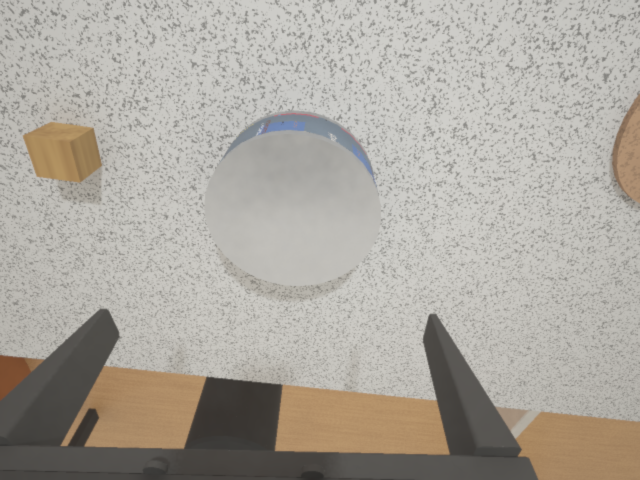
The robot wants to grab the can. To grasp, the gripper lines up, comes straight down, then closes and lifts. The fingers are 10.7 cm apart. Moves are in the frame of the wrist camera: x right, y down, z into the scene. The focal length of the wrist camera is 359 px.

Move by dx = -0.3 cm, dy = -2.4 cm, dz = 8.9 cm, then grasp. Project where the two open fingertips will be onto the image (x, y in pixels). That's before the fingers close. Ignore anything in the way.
(194, 246) and (375, 249)

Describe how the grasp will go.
It slips out as the fingers close.
